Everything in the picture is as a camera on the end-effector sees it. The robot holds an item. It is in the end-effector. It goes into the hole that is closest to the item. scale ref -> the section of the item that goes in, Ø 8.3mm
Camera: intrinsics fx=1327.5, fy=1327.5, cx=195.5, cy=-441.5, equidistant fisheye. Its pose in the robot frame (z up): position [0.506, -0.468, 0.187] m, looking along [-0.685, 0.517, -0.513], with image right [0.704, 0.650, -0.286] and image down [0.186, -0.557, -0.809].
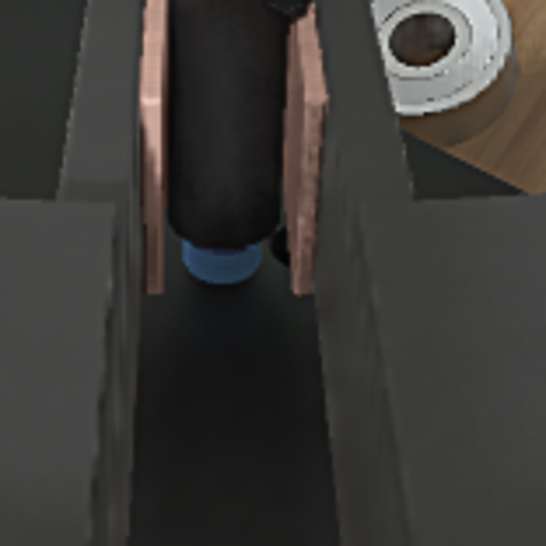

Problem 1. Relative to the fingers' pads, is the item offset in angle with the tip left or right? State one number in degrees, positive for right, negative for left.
0
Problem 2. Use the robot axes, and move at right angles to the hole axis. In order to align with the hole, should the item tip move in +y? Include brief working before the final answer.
Move right ≈ 9.6 mm, along [0.75, 0.61, -0.26]
Move away from the camera ≈ 4.8 mm, along [-0.66, 0.69, -0.30]
y: 9.6 × 0.61 + 4.8 × 0.69 = 9.2 mm
So: Yes
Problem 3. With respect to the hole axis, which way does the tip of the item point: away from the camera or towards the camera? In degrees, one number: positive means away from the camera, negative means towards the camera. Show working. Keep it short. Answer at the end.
Tip at (222, 259)
30 mm back along its center line: (228, 32)
If it were straight, that would be at (223, 45)
The difference has a component of 13.8 px away from the camera
At about 6.01 px/mm, that's 13.8 / 6.01 = 2.3 mm
Its tail end leans asin(2.3 / 30) = 4° that way, so its tip points towards the camera
So: -4
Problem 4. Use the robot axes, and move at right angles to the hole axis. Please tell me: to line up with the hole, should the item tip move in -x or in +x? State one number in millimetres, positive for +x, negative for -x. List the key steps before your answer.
Move right ≈ 9.6 mm, along [0.75, 0.61, -0.26]
Move away from the camera ≈ 4.8 mm, along [-0.66, 0.69, -0.30]
x: 9.6 × 0.75 + 4.8 × -0.66 = 4.0 mm
So: 4.0
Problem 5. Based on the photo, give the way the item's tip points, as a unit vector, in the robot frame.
[0.04, -0.45, -0.89]
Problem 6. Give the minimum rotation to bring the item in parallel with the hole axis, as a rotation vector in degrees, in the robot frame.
[4, 2, -1]
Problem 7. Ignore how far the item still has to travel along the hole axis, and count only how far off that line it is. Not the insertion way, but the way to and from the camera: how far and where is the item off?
4.8 mm too close to the camera
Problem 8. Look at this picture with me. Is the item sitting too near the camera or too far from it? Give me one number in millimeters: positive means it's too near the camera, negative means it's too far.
+4.8 mm
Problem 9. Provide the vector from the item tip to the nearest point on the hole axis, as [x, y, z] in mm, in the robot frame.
[4.0, 9.1, -3.9]
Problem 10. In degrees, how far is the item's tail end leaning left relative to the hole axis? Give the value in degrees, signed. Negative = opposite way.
-1
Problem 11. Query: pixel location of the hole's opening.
(310, 242)
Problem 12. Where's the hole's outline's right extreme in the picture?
(348, 242)
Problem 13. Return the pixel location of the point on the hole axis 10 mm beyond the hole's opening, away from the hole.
(314, 178)
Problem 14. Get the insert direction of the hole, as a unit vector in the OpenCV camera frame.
[0.01, 0.96, 0.27]
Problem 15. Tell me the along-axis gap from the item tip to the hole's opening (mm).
1.7 mm
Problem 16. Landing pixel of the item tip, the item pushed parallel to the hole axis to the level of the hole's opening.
(222, 270)
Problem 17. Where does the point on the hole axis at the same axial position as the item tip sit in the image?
(310, 231)
